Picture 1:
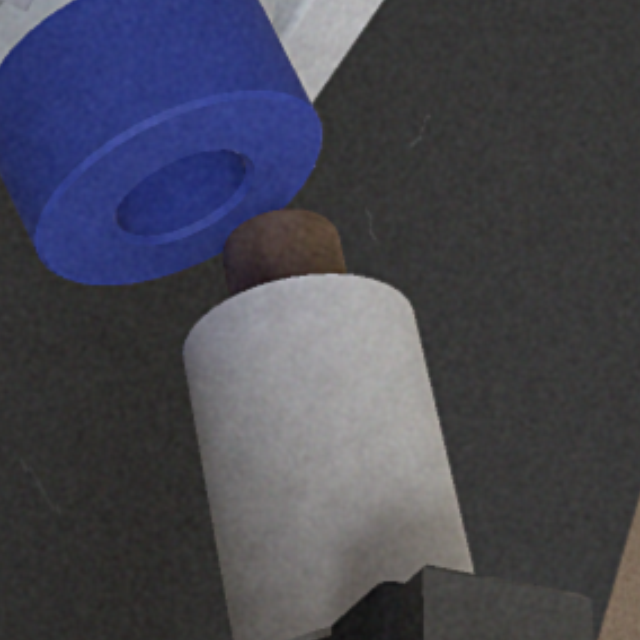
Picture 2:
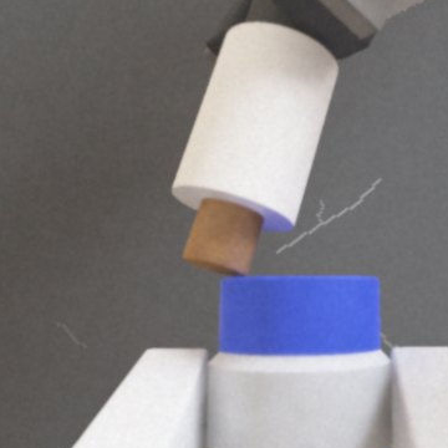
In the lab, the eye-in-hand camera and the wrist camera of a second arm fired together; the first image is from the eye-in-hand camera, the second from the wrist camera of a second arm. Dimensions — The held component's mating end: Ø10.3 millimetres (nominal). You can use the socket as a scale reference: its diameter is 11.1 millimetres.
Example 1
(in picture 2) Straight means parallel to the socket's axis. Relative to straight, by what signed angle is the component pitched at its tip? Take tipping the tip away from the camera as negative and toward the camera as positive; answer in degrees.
+6.7°

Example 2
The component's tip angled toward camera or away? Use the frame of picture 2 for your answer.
toward

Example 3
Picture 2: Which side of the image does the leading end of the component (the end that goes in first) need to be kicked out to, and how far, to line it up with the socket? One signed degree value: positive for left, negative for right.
-15.7°

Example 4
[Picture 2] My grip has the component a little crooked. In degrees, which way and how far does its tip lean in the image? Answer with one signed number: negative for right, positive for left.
15.7°

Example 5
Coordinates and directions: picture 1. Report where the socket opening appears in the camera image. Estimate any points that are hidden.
[184, 199]

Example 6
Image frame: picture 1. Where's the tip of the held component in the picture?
[279, 243]

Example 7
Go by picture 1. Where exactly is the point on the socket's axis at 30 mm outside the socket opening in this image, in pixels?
[351, 541]

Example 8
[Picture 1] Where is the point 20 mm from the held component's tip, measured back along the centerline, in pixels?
[322, 452]

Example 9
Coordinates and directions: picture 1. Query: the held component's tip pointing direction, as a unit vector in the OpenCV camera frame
[-0.20, -0.94, 0.27]

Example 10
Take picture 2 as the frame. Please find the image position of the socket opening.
[300, 278]

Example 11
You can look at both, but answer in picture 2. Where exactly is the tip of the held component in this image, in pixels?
[214, 268]

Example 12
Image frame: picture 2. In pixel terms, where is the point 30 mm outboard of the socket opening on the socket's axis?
[301, 91]

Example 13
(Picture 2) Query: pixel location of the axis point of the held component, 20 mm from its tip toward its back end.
[252, 150]

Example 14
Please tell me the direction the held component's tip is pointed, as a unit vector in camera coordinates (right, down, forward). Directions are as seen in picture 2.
[-0.25, 0.92, -0.30]

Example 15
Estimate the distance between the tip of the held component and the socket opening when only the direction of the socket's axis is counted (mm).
2 mm

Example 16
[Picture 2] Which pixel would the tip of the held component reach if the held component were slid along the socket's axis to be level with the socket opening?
[214, 278]

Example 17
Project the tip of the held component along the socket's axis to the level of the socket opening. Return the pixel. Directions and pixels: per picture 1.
[272, 228]
